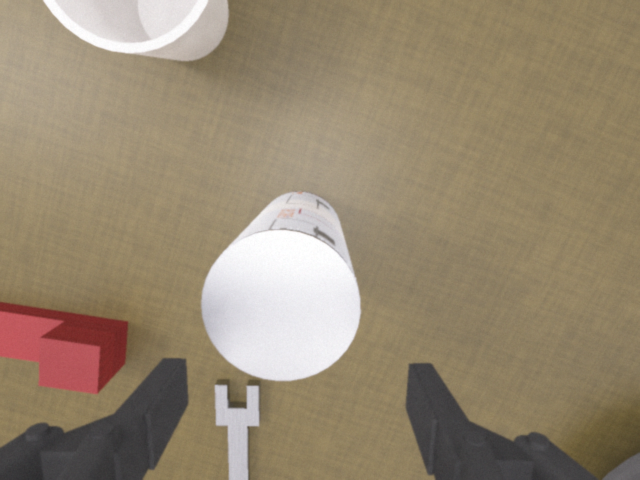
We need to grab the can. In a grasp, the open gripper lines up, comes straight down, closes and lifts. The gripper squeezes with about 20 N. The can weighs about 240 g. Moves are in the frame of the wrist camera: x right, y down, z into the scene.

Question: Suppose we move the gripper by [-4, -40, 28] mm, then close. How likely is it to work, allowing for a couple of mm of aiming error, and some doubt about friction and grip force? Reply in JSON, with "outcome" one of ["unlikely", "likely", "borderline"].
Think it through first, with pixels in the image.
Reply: Open fingertips: [201, 257] and [382, 261]
Their height above the table: 103 mm
Way in: clear.
The fingers overlap it by 31 mm from their tips.
Width at the pads: 52 mm
Once gripped, the pads press on it head-on.
Weight: about 240 g
Center of mass: [293, 257], 9 mm horizontally from the middle of where it's gripped
The pads can hold that.
Answer: {"outcome": "likely"}
